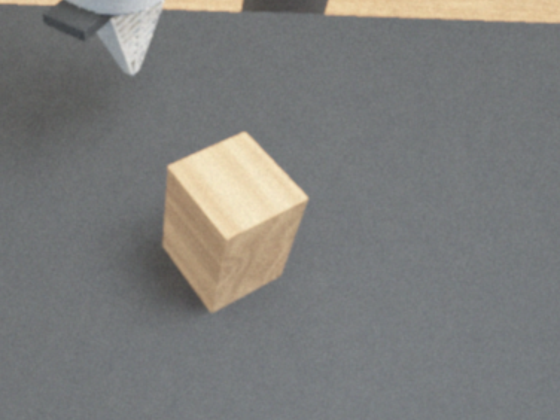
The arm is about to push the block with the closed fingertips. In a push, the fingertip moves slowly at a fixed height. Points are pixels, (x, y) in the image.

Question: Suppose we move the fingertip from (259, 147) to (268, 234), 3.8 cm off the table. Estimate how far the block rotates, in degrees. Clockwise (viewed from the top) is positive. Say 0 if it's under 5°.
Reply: 32
